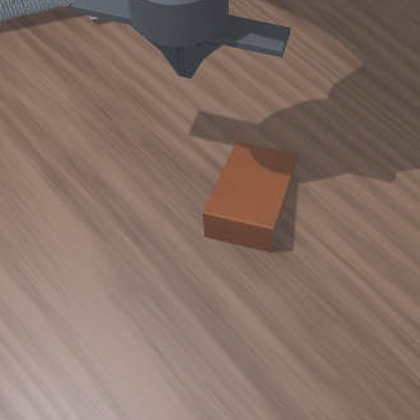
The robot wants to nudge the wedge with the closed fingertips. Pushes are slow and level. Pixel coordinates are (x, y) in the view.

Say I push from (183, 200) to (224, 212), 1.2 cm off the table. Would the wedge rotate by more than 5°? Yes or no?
Yes
